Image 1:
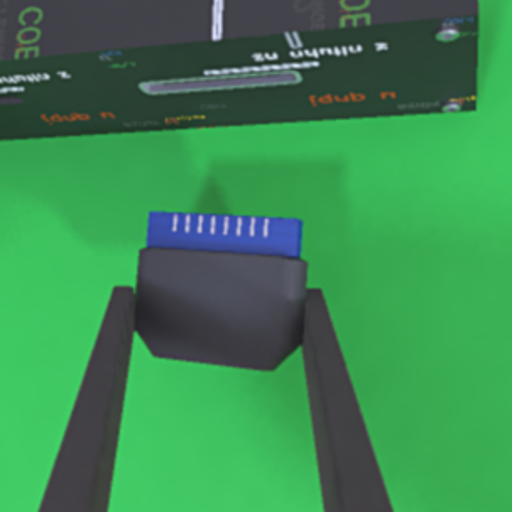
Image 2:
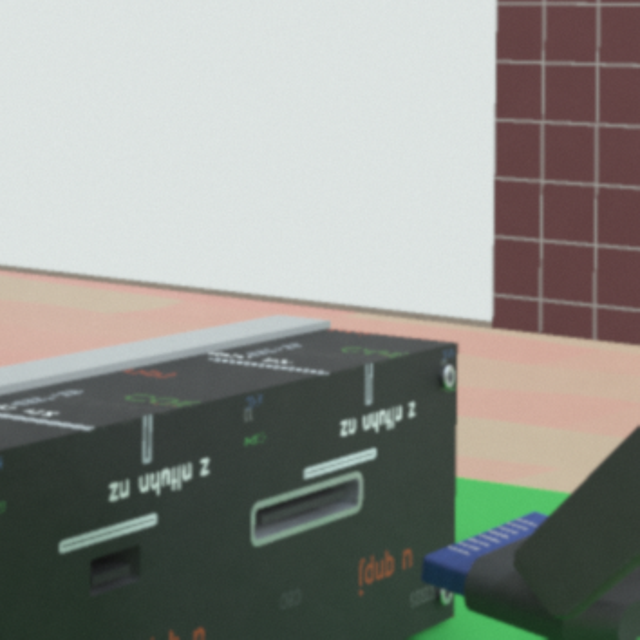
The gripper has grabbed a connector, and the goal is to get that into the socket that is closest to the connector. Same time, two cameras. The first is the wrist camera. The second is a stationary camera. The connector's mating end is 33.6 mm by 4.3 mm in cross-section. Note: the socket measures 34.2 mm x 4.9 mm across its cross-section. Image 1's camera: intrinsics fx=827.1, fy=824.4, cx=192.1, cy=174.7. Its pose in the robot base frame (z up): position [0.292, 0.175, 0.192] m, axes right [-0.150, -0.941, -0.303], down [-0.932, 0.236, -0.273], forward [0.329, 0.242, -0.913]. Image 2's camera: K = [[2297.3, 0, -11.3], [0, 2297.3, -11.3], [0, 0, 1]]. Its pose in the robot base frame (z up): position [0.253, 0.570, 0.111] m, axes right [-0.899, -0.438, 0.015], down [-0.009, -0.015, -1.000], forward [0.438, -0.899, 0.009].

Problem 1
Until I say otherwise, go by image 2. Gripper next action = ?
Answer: Swing the connector's back end 8° up in the image and 3° farther from the camera, pivoting on its leading end. Roll it 4° clockwise, as seen from its back end. Move the connector 1 mm up in the image and 2 mm closer to the camera. Then guide it straight in.
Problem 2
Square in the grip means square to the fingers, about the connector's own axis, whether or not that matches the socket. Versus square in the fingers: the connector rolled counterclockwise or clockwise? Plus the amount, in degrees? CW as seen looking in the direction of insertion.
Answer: 20° counterclockwise
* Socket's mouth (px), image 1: [218, 82]
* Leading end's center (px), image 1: [223, 215]
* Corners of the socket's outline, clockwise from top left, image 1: [141, 84], [293, 72], [298, 80], [149, 92]
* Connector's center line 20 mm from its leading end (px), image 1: [216, 310]
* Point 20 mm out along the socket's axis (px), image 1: [215, 169]
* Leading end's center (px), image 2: [479, 545]
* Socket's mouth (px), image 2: [308, 507]
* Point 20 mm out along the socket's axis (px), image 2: [419, 525]
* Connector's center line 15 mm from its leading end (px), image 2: [565, 574]
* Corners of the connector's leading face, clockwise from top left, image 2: [422, 556], [535, 509], [532, 535], [419, 583]
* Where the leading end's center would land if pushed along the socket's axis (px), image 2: [313, 517]
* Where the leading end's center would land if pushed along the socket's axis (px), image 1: [228, 85]
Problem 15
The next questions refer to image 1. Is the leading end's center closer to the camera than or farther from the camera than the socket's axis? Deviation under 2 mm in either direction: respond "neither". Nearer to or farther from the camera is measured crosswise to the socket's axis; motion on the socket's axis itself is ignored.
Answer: neither
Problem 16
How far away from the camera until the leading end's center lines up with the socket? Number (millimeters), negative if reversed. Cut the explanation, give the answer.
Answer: -1
